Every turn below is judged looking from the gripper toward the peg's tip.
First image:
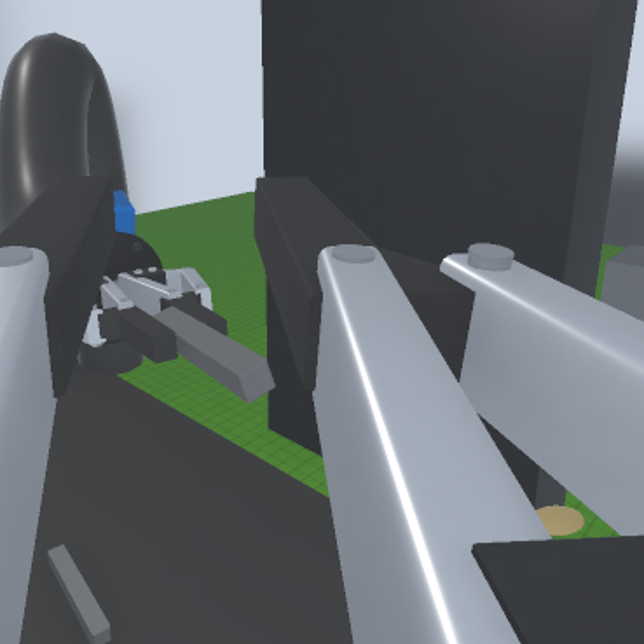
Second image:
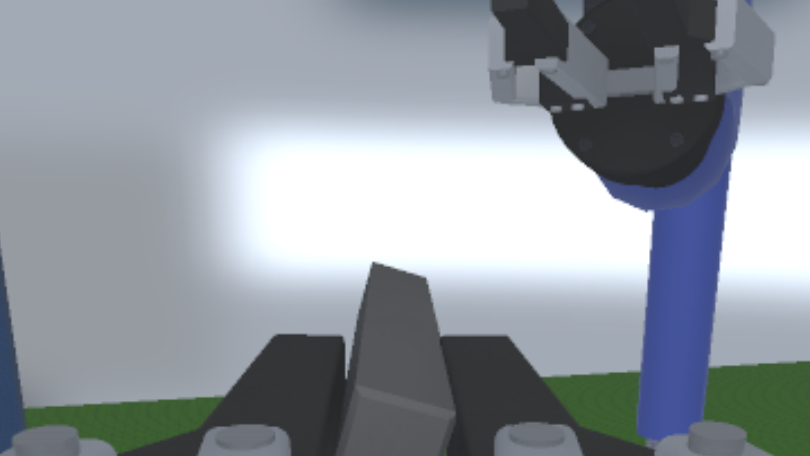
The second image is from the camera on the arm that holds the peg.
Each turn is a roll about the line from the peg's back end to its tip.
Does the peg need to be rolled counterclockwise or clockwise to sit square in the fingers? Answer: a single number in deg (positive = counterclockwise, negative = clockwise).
16
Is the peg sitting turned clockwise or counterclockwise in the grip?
clockwise
